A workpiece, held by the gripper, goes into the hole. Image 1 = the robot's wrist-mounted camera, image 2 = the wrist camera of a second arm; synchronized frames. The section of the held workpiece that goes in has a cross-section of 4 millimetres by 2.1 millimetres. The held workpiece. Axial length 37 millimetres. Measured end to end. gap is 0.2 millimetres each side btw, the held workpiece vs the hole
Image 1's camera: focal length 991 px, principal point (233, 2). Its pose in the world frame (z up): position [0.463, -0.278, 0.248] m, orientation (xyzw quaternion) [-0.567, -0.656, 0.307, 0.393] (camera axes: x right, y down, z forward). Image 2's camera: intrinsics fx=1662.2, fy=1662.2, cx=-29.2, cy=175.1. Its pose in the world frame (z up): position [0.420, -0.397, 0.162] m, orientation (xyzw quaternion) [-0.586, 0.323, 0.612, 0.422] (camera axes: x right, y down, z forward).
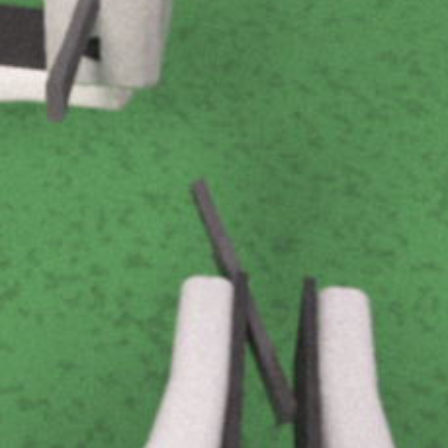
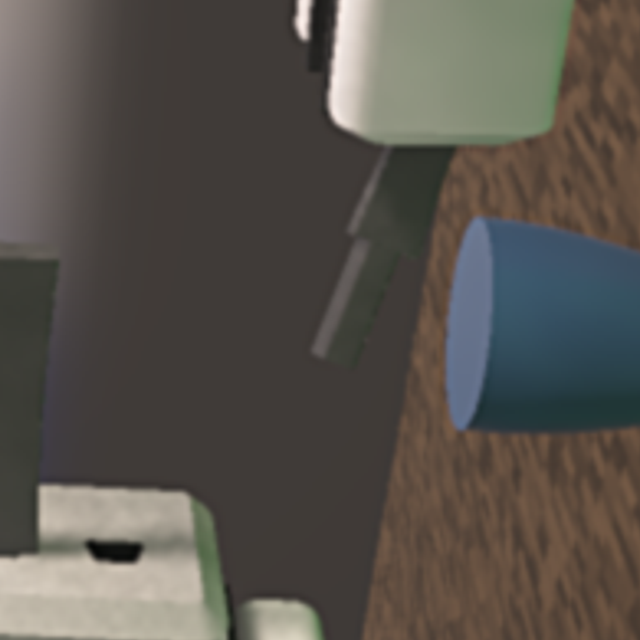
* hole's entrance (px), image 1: (91, 48)
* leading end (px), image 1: (196, 185)
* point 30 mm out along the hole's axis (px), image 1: (50, 175)
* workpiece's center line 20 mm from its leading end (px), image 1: (242, 301)
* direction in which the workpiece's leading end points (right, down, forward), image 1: [-0.36, -0.74, 0.57]
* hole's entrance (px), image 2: (115, 551)
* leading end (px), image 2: (334, 362)
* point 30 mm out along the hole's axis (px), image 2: (147, 213)
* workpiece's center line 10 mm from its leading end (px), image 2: (378, 254)
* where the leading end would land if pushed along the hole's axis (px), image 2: (323, 433)
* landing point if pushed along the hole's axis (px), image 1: (199, 155)
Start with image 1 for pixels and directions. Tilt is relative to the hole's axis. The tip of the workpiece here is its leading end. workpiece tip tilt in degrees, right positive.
-28
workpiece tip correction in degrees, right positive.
28
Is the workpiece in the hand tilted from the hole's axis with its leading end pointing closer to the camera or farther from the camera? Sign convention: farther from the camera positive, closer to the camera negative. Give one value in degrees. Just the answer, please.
-17
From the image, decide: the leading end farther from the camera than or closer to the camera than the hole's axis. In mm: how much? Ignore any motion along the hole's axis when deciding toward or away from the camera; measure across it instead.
16 mm farther
